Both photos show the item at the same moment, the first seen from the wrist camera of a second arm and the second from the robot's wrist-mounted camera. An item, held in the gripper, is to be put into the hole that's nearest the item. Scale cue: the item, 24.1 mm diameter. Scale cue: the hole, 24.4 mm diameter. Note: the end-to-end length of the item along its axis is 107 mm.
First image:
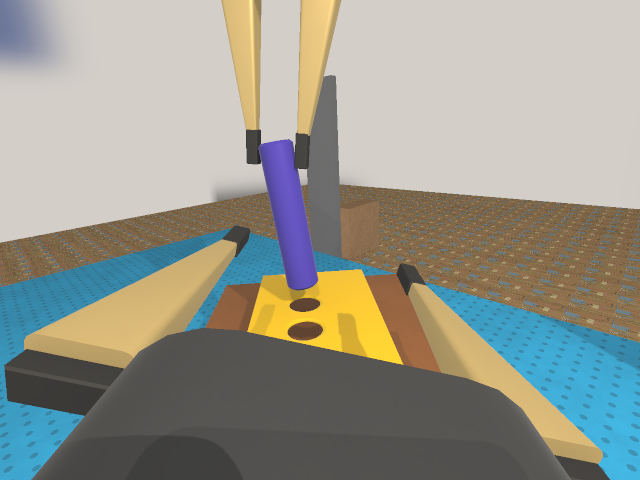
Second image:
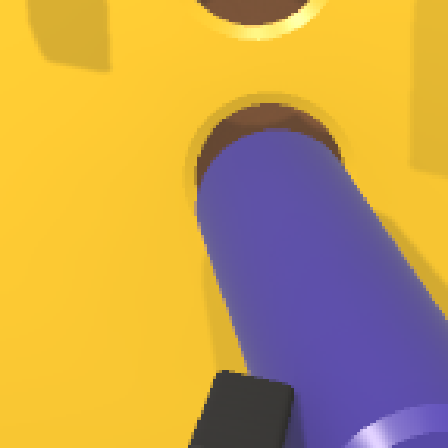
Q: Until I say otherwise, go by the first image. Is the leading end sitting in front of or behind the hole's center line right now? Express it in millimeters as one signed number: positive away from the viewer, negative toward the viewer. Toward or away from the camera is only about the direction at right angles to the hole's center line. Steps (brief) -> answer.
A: The first image: leading end at (303, 284), hole at (304, 302)
The second image: leading end at (273, 203), hole at (270, 178)
Let g be the gap along the axis, d the offset away from the first image's camera, and s the offset to the right in the first image
s ≈ 0.0 mm
In the first image it looks 13.9 mm out along the axis: 0.88 g + 0.47 d = 13.9
In the second image it looks 3.7 mm out along the axis: 0.24 g + 0.97 d + 0.01 s = 3.7
Solving: g = 15.9 mm, d = -0.1 mm
Answer: -0.1
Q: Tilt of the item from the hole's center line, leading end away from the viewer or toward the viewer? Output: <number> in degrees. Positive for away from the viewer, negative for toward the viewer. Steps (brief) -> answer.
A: If it were straight, the item would be seen about 65° from end-on
It's seen about 68° from end-on
Its tail end leans 68 - 65 = 3° away from the viewer, so its leading end points toward the viewer
Answer: -3
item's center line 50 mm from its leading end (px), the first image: (291, 222)
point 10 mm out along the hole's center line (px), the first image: (303, 291)
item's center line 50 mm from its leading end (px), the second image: (330, 317)
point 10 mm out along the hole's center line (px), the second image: (272, 194)
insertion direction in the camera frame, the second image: [-0.09, -0.36, 0.93]
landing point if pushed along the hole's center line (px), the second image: (270, 178)
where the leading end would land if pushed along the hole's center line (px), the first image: (304, 302)
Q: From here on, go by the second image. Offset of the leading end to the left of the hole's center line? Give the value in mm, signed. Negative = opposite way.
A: 0.0
